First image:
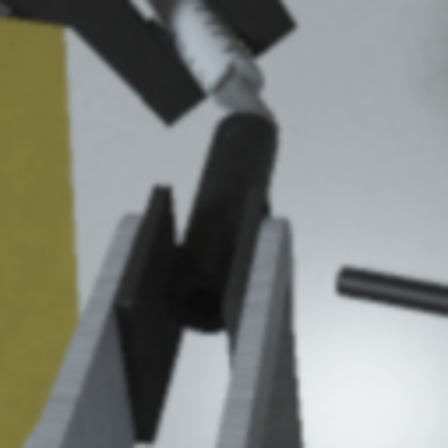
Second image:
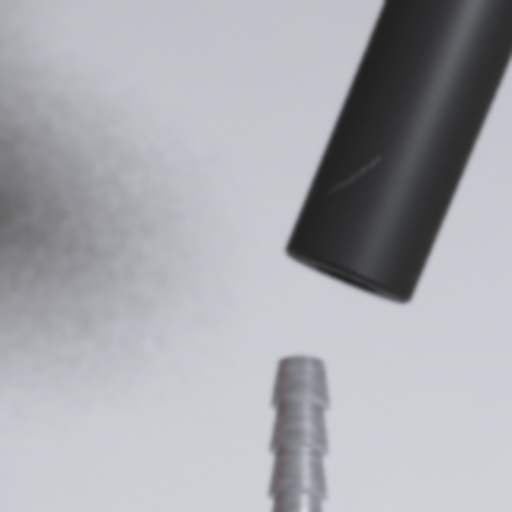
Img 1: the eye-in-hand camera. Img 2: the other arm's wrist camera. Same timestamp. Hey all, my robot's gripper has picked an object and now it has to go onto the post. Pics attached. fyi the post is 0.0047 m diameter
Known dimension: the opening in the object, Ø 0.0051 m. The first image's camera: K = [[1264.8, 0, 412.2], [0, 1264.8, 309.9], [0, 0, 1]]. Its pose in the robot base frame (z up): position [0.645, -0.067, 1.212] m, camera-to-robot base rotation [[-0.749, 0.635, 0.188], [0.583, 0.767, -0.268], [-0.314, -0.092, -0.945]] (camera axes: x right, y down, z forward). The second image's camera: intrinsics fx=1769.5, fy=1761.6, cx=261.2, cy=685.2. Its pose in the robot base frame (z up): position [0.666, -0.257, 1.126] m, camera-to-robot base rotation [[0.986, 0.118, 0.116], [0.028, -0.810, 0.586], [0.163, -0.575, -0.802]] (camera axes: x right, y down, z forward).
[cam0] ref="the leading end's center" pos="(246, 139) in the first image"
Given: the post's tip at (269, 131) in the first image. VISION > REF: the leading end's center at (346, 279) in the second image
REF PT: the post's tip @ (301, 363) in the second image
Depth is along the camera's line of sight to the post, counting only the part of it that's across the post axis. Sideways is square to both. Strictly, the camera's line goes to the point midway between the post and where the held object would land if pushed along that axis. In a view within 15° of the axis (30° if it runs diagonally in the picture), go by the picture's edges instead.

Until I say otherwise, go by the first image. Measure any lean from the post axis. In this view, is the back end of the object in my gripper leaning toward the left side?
Yes
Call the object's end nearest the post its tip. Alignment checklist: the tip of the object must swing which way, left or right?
left
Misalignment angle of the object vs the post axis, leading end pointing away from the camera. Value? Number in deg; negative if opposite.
+16
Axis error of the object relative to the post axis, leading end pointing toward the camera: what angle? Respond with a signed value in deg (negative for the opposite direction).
-16
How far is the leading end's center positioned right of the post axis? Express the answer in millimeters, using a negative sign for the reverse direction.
-3.6
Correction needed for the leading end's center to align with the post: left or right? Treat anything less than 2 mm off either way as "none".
Right
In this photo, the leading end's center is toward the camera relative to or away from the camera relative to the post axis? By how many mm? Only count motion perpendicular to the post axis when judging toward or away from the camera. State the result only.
Toward, 5.0 mm
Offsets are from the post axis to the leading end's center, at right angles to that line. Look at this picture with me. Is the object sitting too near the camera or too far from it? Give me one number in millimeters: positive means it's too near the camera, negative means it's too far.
+5.0 mm
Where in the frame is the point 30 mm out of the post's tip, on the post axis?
(343, 238)
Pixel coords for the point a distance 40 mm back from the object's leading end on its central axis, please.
(207, 292)
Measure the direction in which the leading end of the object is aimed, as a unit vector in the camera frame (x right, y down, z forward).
[0.02, -0.60, 0.80]
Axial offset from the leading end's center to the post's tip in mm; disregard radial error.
4.8 mm
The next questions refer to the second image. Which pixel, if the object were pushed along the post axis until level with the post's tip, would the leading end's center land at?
(344, 340)
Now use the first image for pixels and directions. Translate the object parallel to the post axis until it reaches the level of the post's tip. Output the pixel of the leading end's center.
(235, 123)
